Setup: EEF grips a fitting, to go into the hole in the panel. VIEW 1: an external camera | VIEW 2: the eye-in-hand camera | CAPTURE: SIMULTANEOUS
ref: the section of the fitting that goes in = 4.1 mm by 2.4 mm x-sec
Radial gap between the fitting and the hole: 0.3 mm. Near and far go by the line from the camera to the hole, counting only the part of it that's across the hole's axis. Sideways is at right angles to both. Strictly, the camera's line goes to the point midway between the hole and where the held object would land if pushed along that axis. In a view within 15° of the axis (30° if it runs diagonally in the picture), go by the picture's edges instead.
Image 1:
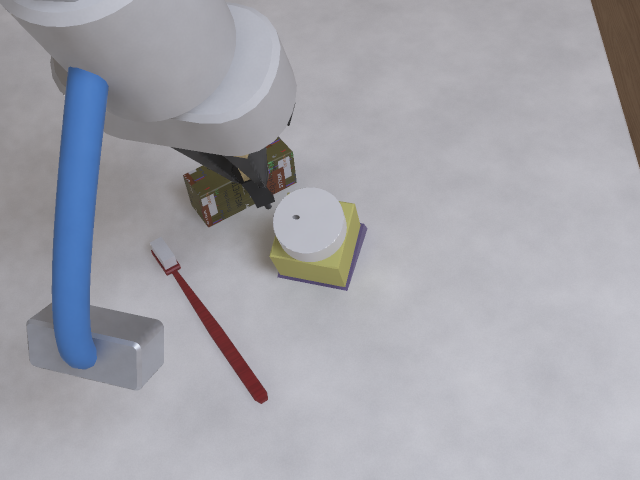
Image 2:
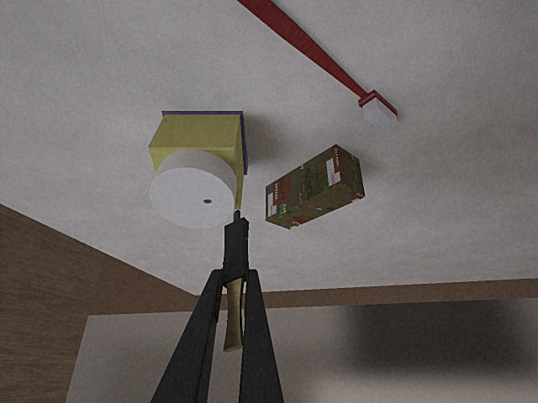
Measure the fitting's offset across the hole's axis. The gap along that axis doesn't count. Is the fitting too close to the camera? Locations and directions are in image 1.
No.
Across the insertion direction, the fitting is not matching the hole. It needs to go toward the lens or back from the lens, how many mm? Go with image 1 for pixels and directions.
Toward the lens, 10.2 mm.
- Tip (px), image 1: [269, 207]
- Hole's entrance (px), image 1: [295, 217]
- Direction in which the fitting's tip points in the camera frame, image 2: [-0.06, -0.68, 0.73]
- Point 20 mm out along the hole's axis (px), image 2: [201, 229]
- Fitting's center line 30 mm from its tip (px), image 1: [255, 186]
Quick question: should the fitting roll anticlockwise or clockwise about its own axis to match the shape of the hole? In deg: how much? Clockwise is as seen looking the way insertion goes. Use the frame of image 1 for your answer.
Unclear from this view: probably between 45 deg clockwise and 9 deg clockwise. A closer look or another angle would help.
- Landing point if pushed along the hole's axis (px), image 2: [237, 201]
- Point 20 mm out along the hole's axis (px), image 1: [290, 204]
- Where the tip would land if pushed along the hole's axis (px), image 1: [271, 212]
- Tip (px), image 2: [236, 211]
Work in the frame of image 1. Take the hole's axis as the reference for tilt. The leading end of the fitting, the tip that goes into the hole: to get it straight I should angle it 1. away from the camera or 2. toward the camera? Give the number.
1
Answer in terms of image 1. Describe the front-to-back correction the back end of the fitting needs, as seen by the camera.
Leaning toward the camera
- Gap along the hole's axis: 7.1 mm
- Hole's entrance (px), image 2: [207, 201]
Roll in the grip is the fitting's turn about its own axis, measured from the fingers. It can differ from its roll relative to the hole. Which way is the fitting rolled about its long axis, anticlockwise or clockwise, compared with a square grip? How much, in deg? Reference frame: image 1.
Can't tell exactly from this view: somewhere between 3 deg anticlockwise and 39 deg anticlockwise. I'd look again from closer, or from another side.
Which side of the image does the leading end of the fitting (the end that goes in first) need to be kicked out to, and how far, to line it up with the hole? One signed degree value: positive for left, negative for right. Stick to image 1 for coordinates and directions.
3°
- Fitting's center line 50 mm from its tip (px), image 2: [234, 299]
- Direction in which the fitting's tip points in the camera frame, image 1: [0.20, 0.37, 0.91]
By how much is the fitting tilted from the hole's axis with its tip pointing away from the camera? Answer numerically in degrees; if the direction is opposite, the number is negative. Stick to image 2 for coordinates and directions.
+1
